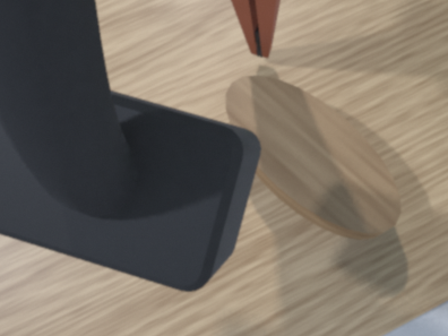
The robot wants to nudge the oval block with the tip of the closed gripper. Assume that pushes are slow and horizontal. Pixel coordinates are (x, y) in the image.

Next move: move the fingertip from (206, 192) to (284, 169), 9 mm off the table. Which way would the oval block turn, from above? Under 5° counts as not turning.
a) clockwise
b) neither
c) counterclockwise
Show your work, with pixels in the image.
In the image, it goes mostly right.
The center of mass is at (309, 159).
The push's line passes through the center of mass.
Pushing right, through the center of mass, slides it with almost no turn.
Answer: b
